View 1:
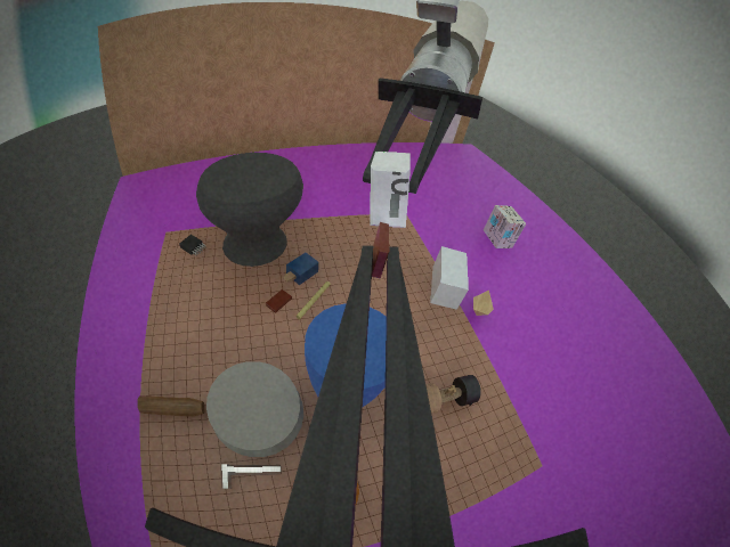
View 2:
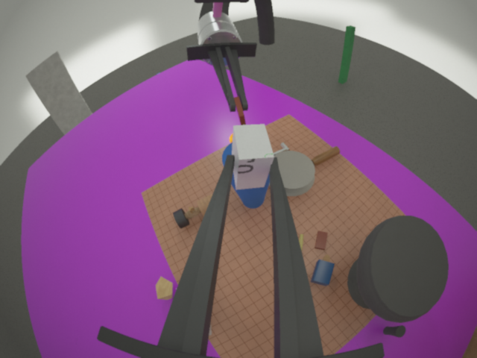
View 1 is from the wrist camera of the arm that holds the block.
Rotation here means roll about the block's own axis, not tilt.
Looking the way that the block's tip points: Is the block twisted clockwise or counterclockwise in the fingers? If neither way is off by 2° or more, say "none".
Clockwise

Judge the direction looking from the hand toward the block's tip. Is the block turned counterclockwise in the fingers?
No

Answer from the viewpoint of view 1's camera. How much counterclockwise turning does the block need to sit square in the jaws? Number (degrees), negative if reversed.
12
